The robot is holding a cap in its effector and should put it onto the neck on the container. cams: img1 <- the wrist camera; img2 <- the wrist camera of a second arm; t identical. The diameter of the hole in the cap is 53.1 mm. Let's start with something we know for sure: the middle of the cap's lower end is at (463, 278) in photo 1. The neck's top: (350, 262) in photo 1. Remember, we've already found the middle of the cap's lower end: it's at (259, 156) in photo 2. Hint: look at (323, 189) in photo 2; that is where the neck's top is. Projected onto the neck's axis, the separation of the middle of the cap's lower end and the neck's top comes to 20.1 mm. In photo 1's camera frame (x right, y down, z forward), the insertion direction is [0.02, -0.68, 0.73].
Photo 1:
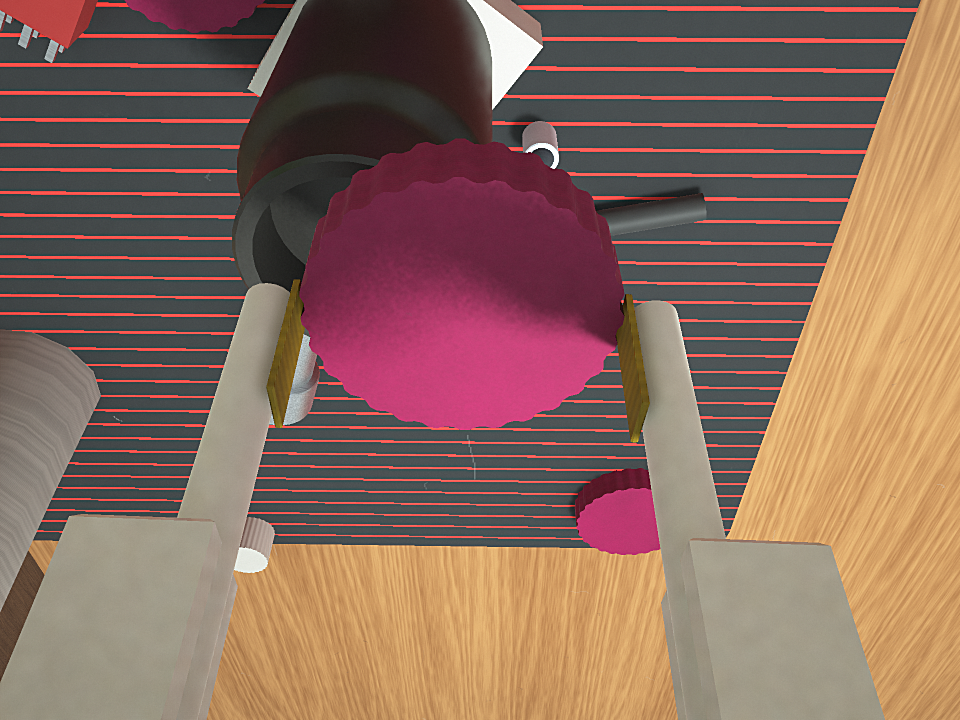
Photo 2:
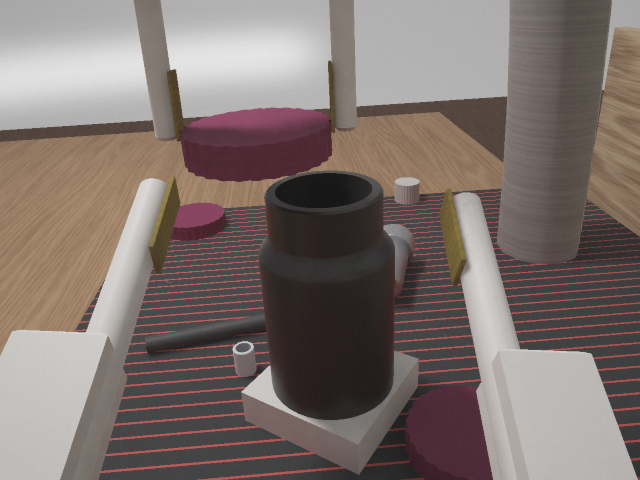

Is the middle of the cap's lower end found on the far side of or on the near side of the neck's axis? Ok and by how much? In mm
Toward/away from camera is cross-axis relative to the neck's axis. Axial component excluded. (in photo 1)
Near side, 15.3 mm

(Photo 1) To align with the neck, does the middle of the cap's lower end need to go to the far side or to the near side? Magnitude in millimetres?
Far side, 15.3 mm
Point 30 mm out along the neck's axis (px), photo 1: (329, 356)
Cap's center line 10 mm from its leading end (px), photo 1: (462, 311)
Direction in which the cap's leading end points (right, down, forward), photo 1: [0.00, -0.68, 0.74]
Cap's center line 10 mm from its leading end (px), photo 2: (256, 131)
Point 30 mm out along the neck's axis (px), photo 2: (320, 119)
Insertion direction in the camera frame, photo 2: [0.05, 0.90, 0.42]
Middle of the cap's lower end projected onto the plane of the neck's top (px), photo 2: (264, 203)
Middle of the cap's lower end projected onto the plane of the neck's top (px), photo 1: (465, 219)

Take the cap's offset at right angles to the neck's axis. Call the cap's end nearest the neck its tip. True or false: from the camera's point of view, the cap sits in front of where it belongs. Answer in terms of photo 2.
True

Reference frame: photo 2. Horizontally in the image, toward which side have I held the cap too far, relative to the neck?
The left.

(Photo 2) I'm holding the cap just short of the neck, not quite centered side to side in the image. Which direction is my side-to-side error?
Leftward.
